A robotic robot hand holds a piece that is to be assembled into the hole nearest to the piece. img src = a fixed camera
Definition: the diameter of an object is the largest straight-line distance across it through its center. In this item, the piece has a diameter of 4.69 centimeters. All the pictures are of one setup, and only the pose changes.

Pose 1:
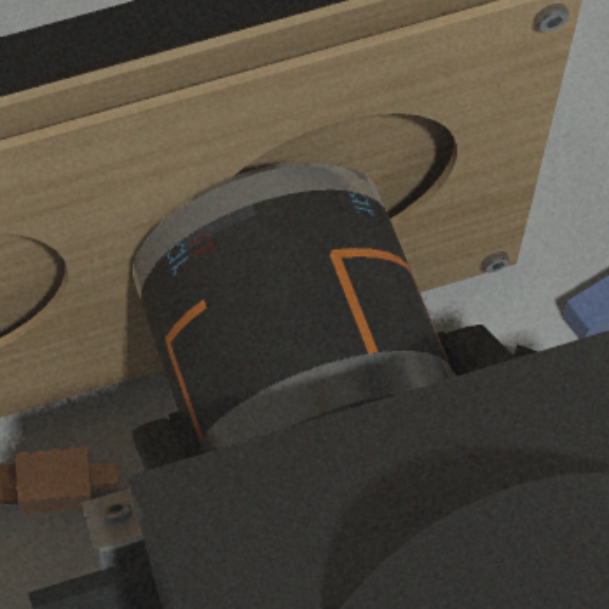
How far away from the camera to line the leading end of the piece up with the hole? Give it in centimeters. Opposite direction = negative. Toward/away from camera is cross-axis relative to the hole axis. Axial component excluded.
-0.18
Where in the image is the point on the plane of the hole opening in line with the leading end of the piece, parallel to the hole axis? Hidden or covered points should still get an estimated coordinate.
[253, 228]

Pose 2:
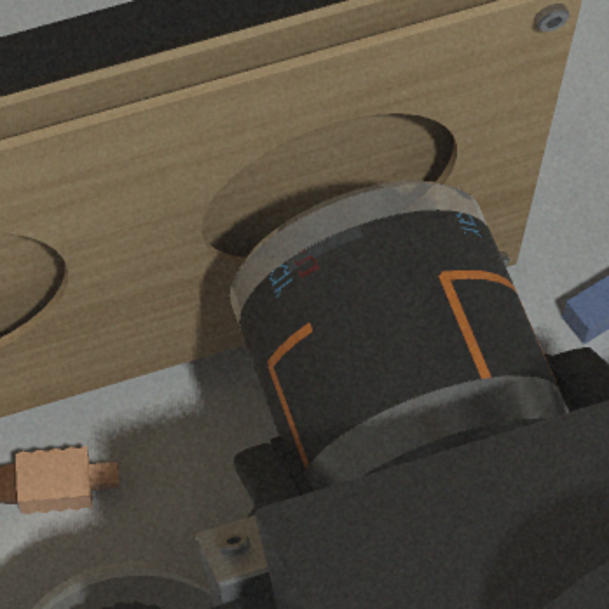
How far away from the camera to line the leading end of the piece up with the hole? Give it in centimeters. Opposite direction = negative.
0.00
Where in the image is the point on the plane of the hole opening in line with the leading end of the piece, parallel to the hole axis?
[330, 193]

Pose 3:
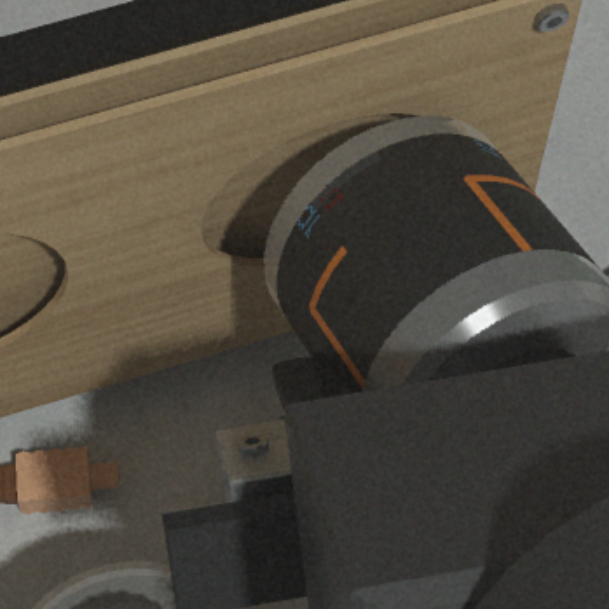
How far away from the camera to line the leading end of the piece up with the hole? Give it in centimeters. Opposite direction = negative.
0.31
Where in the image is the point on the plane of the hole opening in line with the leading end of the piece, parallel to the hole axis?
[360, 172]

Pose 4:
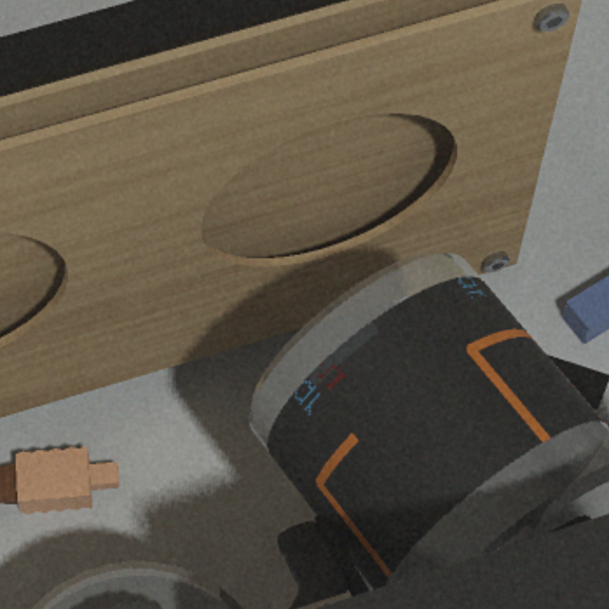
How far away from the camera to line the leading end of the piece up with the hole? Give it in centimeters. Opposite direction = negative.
0.22
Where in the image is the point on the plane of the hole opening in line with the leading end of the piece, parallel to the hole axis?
[298, 200]

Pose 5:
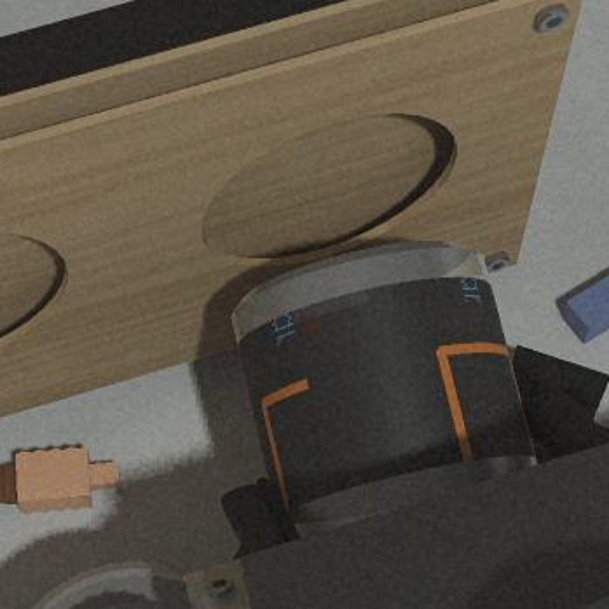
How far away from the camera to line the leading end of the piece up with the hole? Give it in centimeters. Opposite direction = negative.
-1.01
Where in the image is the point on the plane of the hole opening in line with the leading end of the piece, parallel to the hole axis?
[331, 220]

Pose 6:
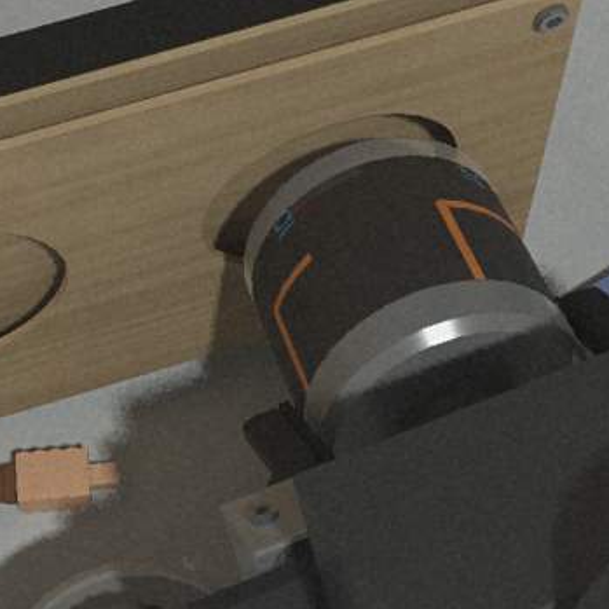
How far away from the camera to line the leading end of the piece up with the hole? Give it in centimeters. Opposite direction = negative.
-0.36
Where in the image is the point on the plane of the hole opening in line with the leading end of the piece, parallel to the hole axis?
[351, 195]
